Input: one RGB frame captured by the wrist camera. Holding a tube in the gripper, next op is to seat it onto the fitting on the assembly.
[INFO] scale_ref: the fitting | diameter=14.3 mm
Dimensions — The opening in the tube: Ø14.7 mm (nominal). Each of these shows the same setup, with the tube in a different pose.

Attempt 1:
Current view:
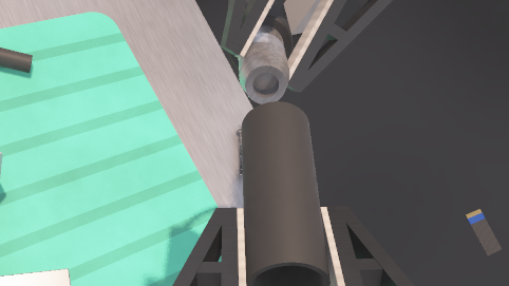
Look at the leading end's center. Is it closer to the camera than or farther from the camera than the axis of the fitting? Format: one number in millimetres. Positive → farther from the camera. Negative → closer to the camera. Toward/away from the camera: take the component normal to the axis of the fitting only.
+3.8
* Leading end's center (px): (275, 127)
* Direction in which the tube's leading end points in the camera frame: [-0.03, -0.77, 0.63]

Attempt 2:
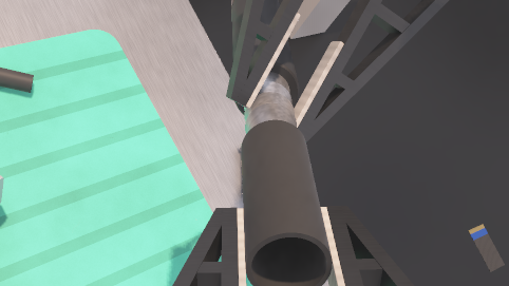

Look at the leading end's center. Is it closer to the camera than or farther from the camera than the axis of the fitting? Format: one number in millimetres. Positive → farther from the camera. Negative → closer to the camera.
0.0
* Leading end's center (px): (273, 149)
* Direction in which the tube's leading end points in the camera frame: [-0.03, -0.58, 0.81]

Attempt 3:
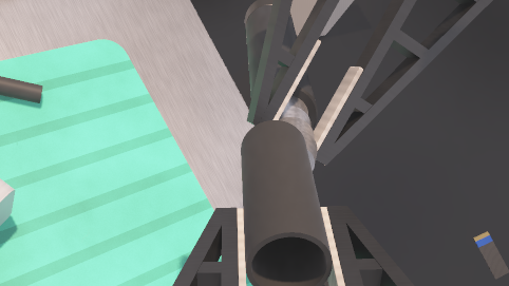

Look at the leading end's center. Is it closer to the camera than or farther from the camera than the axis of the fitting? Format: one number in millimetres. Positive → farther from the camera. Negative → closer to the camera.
-7.5
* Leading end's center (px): (273, 149)
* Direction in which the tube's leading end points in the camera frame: [-0.04, -0.58, 0.81]
